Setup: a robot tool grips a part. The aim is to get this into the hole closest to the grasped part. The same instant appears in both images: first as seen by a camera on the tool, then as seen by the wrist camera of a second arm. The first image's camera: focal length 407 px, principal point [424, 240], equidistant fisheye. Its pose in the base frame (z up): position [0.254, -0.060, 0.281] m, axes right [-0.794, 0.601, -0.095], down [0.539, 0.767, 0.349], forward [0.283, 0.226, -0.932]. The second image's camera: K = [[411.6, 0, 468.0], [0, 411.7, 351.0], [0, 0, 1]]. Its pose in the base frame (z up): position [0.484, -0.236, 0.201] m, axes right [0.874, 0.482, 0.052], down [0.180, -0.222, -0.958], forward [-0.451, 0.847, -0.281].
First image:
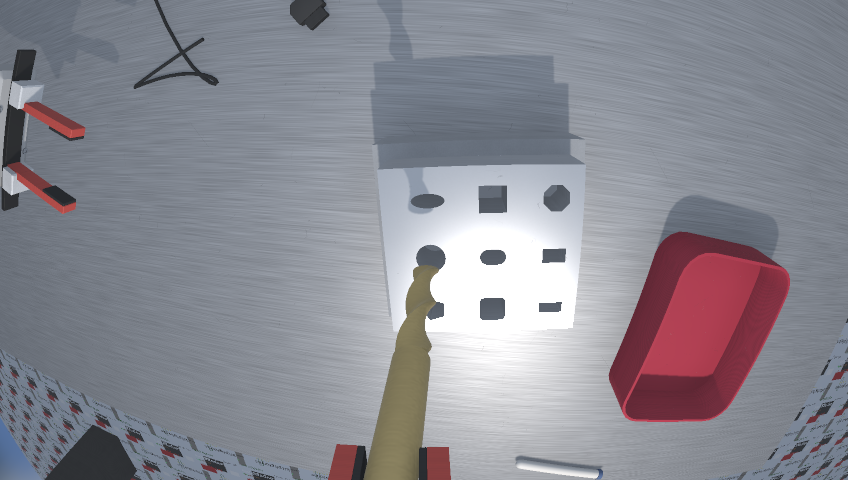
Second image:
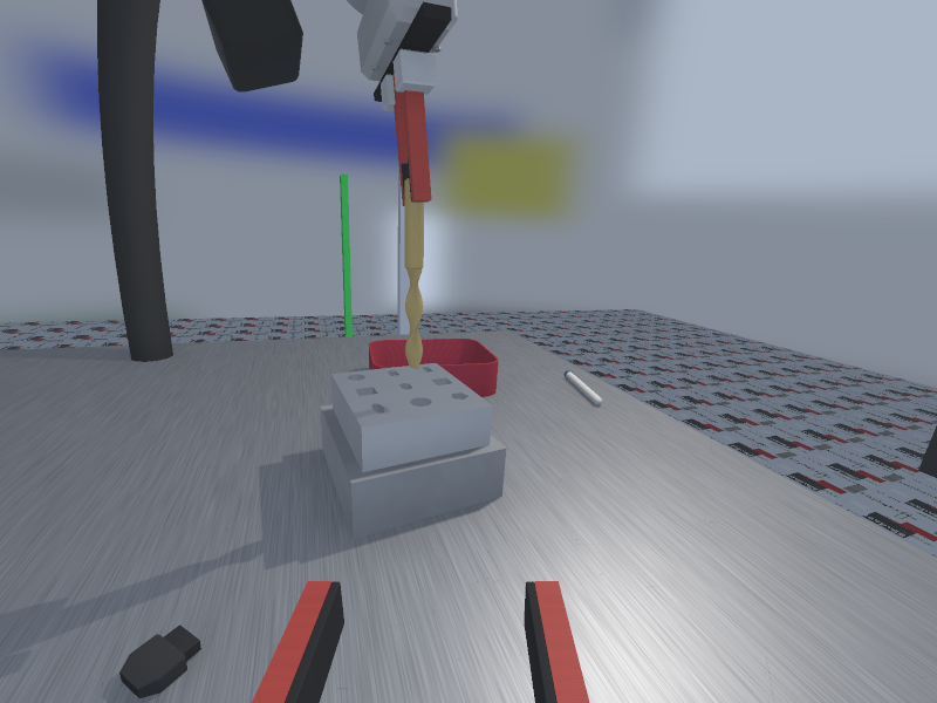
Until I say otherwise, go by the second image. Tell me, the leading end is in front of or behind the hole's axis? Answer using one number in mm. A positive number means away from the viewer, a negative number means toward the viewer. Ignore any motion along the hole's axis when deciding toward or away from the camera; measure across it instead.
-1.9

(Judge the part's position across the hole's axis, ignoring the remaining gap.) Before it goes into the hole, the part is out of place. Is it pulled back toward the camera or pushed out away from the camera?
Pulled back

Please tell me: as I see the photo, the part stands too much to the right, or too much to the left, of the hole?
Too much to the left

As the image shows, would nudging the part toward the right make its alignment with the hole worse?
No

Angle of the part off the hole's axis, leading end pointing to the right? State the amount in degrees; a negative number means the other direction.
+1

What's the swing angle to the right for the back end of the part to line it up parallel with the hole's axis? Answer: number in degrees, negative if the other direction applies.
+1

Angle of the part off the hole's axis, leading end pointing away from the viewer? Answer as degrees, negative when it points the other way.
-1
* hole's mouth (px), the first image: [430, 258]
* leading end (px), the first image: [426, 270]
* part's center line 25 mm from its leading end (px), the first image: [422, 295]
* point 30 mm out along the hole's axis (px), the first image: [425, 282]
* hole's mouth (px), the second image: [420, 401]
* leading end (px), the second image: [413, 366]
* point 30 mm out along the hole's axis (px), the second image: [421, 364]
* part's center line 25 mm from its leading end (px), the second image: [413, 332]
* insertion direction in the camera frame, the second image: [-0.05, 0.96, 0.28]
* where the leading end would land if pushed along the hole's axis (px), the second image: [413, 402]
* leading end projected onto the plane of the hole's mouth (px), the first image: [430, 248]

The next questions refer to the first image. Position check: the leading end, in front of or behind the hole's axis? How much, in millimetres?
5.9 mm in front

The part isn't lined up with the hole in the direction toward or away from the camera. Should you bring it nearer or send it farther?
Farther

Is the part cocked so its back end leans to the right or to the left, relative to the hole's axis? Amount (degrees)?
1 degree right
